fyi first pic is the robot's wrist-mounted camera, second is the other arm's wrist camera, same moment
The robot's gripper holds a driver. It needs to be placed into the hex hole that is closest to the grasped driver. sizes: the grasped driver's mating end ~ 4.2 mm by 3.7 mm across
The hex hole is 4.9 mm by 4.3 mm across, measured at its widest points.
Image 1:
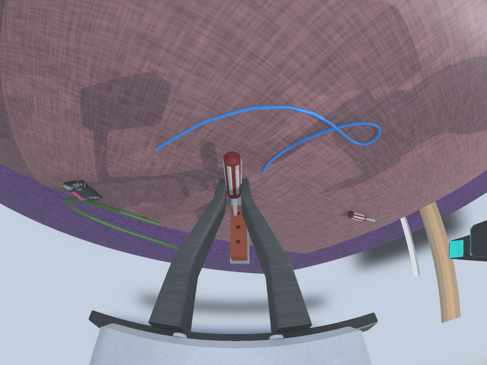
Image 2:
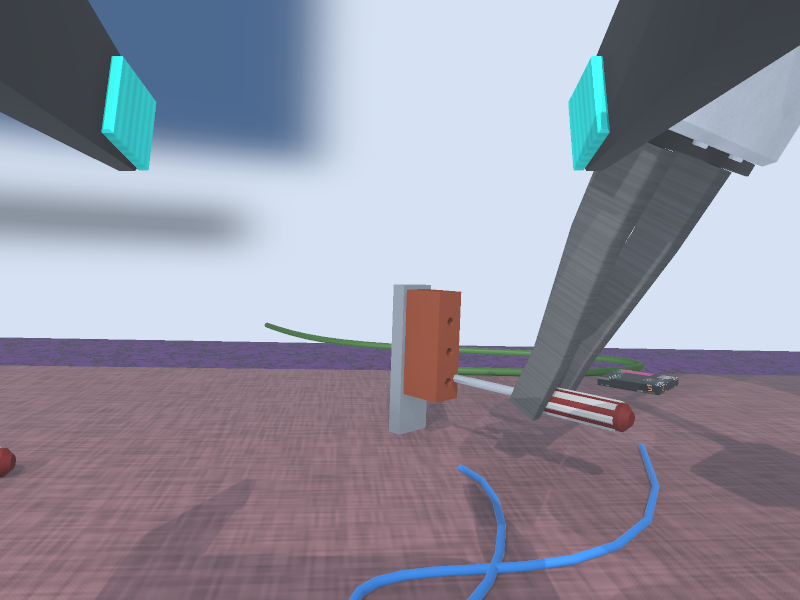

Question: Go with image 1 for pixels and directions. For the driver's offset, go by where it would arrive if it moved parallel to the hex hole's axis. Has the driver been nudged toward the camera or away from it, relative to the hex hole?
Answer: Toward it

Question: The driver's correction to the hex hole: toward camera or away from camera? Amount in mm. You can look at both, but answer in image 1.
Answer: Away from camera, 2 mm.

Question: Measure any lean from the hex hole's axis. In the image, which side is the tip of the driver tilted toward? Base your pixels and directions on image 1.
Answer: Left

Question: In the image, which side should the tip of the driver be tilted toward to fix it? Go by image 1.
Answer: Right

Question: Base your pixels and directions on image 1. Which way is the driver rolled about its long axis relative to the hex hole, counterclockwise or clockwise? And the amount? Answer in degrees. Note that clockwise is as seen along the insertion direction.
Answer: Unclear from this view: probably between 33° clockwise and 9° counterclockwise. A closer look or another angle would help.
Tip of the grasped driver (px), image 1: (235, 214)
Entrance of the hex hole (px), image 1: (238, 213)
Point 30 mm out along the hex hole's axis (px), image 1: (236, 200)
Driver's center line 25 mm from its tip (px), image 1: (234, 203)
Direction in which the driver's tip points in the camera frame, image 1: [-0.01, 0.55, 0.84]
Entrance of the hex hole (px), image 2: (448, 382)
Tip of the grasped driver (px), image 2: (455, 378)
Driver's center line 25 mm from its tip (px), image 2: (493, 386)
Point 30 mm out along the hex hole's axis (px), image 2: (494, 393)
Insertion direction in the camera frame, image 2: [-0.70, -0.07, 0.71]
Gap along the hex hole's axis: 3 mm
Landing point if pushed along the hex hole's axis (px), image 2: (451, 377)
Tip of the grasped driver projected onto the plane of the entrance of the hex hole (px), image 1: (235, 215)

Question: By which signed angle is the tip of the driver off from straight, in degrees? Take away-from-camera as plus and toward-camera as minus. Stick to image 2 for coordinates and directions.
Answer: +2°

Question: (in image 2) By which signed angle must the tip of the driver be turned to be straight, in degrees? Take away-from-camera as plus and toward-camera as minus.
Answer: -2°
